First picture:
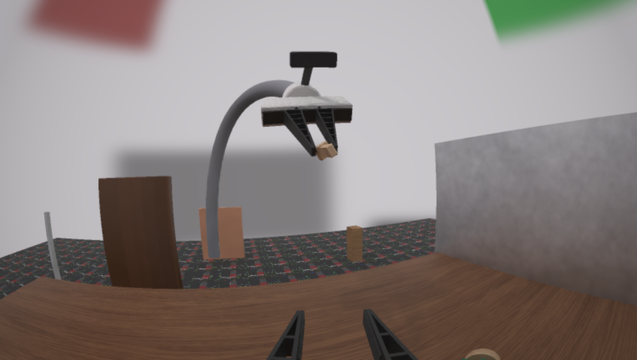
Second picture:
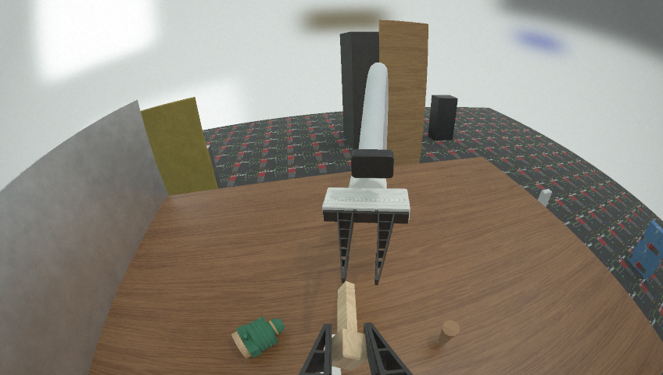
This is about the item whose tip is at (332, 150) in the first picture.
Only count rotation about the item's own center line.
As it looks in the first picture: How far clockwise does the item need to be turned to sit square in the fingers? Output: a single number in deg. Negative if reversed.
+29

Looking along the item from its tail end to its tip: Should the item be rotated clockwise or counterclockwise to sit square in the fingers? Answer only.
Counterclockwise

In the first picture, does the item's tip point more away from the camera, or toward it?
Toward

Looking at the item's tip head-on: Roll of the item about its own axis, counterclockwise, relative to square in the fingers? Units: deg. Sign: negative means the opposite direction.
+29
